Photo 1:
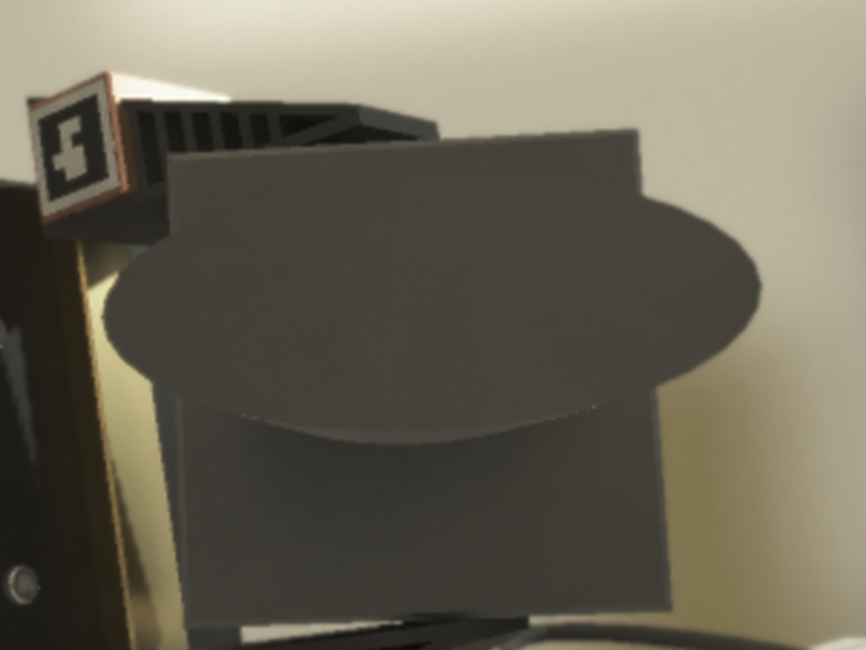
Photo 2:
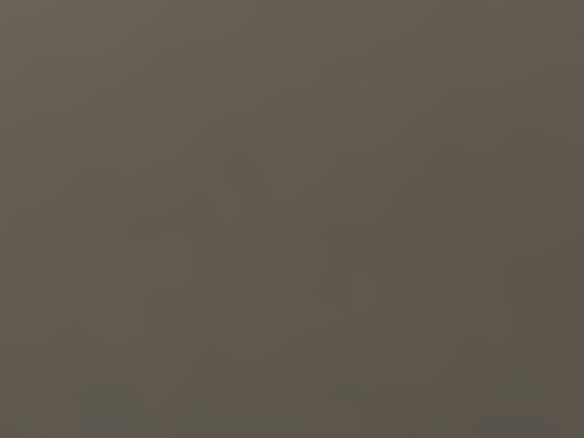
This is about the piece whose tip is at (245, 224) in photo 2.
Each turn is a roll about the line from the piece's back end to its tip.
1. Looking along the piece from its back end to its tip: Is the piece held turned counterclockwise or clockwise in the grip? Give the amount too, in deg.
counterclockwise, 7°
